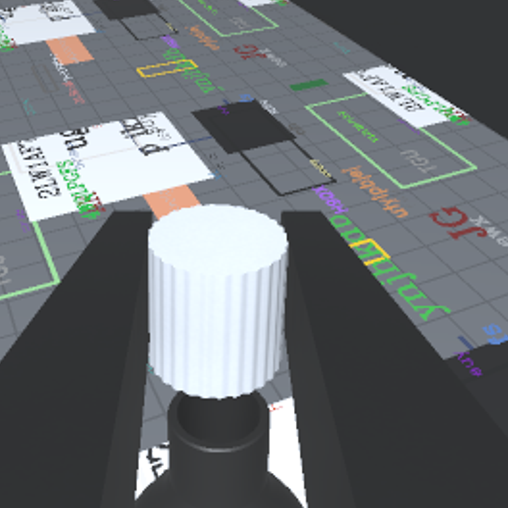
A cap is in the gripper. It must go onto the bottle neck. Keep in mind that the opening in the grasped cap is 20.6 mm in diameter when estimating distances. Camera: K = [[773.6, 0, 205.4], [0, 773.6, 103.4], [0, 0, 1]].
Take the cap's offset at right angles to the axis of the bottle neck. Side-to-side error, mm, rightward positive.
-0.8 mm
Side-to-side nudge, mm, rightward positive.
0.8 mm
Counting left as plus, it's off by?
0.8 mm
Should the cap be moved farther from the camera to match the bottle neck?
No
